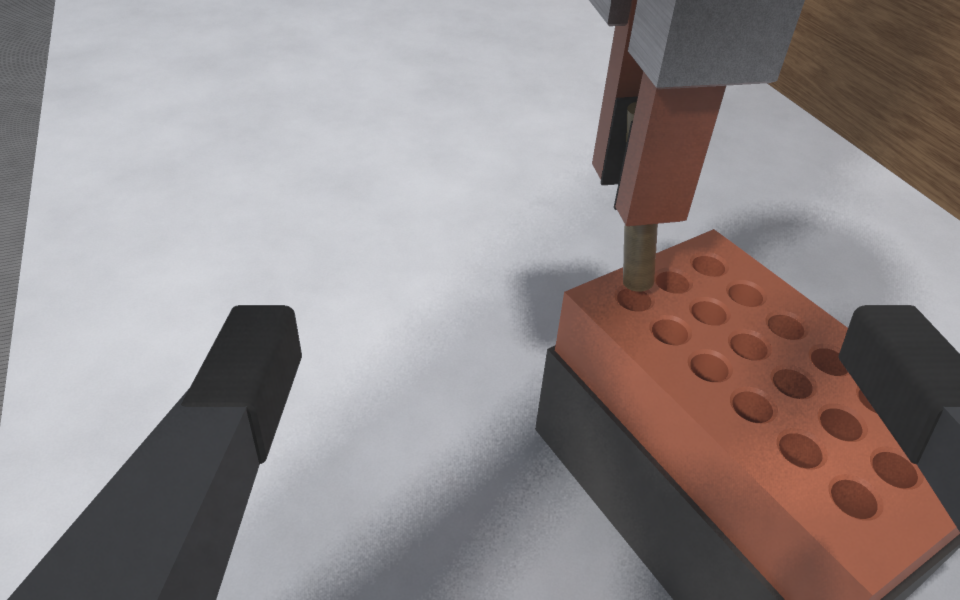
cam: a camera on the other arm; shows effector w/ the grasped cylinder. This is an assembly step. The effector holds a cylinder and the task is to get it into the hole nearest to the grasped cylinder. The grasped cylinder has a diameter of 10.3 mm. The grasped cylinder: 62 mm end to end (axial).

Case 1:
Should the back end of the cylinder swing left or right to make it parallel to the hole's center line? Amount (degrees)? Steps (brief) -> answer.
Tip at (638, 281)
20 mm back along its center line: (640, 232)
If it were straight, that would be at (650, 234)
The difference has a component of 10.0 px left
At about 3.25 px/mm, that's 10.0 / 3.25 = 3.1 mm
Its back end leans asin(3.1 / 20) = 9° that way, so its tip points right
Final answer: 9 degrees right
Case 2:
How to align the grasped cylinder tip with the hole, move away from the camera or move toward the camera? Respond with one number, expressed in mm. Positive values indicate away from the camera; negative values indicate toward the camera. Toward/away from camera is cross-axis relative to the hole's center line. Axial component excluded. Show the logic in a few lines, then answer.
Tip at (638, 281), hole at (634, 297)
Gap along the axis ≈ 6.8 mm
Pushed straight in, it lands at (634, 296)
Its miss has a component of 0.8 px away from the camera
Scale that way ≈ 1.95 px/mm
Offset = 0.8 / 1.95 = 0.4 mm
Final answer: -0.4
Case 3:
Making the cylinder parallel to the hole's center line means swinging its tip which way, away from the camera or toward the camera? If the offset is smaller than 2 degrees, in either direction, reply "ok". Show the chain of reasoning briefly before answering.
If it were straight, the cylinder would be seen about 50° from end-on
It's seen about 51° from end-on
Its back end leans 51 - 50 = 1° away from the camera, so its tip points toward the camera
Final answer: ok
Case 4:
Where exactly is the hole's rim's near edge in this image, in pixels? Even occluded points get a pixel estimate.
(631, 308)
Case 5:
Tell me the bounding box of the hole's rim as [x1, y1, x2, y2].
[617, 285, 651, 309]
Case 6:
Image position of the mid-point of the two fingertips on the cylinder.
(636, 194)
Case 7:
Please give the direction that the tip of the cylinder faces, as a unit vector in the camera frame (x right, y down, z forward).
[0.11, 0.76, 0.65]
